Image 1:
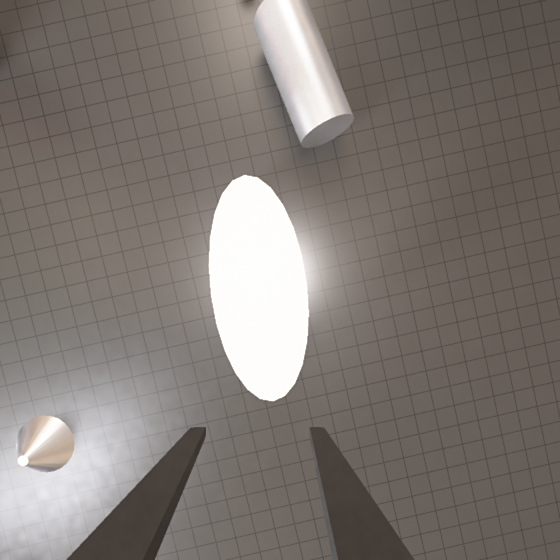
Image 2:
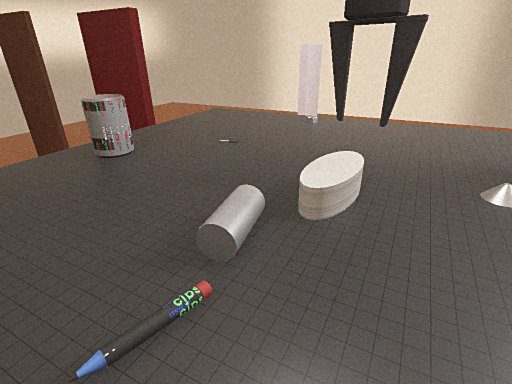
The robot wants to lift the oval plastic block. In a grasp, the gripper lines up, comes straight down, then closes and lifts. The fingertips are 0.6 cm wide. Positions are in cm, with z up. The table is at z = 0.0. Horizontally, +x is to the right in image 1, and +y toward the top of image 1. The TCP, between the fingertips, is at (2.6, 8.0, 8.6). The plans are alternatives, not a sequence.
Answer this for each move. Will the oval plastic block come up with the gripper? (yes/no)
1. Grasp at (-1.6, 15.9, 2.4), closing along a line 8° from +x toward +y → no
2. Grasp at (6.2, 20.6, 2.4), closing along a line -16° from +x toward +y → no
